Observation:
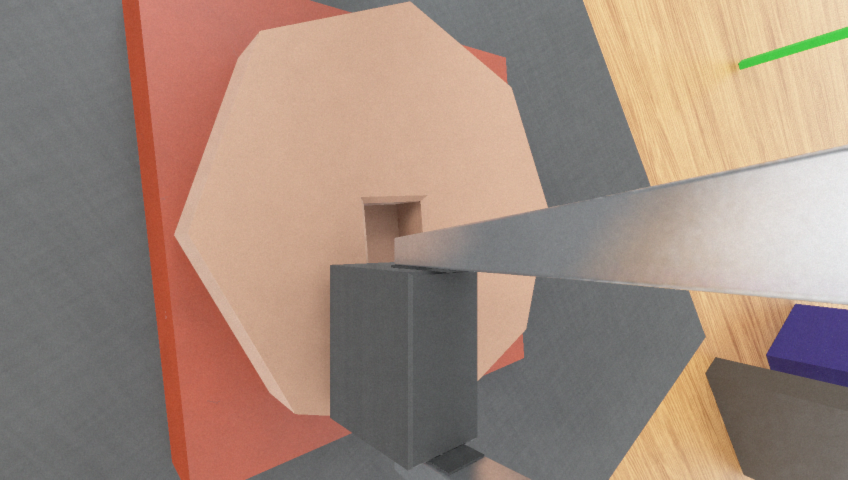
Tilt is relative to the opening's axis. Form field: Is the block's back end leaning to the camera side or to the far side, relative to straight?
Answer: The back end leans 2° to the far side.
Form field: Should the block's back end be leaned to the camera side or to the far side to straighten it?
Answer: The back end should be leaned 2° to the camera side.
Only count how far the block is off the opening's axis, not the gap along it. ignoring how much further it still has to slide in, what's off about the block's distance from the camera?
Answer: it's too close
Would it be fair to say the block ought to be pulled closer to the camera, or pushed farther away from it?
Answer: pushed
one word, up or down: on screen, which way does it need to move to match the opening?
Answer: up
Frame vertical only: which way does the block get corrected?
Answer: Toward the top
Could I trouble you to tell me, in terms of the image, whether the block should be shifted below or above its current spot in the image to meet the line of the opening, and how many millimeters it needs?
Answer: Above, 24 mm
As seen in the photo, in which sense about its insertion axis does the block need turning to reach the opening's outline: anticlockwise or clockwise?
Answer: anticlockwise
